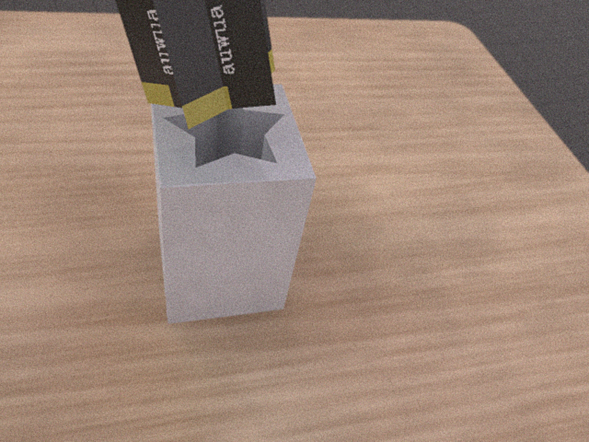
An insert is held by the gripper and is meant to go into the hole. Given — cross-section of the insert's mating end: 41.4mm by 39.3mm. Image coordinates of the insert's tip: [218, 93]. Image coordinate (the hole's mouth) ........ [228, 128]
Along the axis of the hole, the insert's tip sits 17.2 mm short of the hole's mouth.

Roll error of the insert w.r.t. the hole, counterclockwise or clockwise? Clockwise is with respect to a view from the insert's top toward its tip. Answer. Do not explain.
Counterclockwise

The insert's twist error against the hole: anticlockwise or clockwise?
The twist error is anticlockwise.

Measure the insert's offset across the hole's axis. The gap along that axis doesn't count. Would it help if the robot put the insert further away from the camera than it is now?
Yes

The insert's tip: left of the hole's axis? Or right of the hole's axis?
Left

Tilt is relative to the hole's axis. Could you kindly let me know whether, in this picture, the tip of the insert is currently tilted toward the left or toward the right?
The tip is tilted toward the right.

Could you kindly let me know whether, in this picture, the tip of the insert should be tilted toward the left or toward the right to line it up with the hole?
The tip should be tilted toward the left.

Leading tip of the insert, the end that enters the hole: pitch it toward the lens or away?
Away

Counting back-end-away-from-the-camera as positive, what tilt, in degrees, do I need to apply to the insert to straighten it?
-12 degrees
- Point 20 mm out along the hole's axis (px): [232, 77]
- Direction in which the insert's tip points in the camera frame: [0.12, 0.78, 0.61]
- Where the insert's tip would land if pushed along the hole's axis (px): [216, 137]
